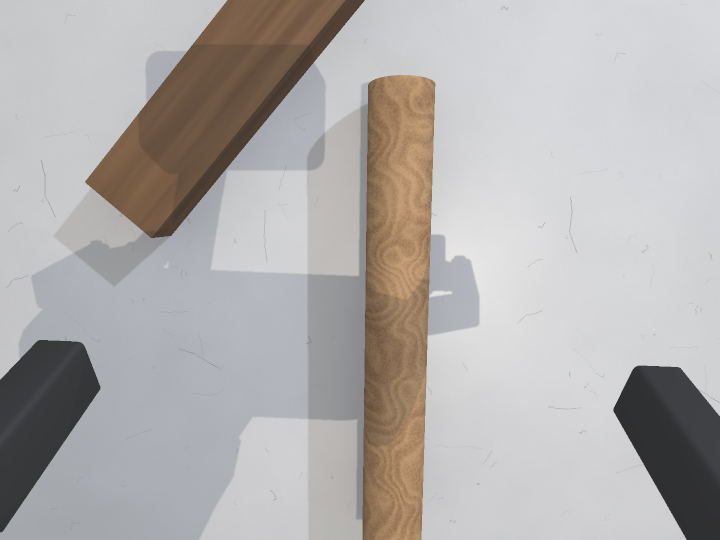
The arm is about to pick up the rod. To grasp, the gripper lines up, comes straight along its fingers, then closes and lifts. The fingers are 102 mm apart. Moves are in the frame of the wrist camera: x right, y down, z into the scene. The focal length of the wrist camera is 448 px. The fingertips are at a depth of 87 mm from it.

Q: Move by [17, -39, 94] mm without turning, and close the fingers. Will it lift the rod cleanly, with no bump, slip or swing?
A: No

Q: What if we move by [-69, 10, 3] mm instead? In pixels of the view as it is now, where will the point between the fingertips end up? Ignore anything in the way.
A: [13, 421]

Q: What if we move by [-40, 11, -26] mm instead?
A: [59, 507]
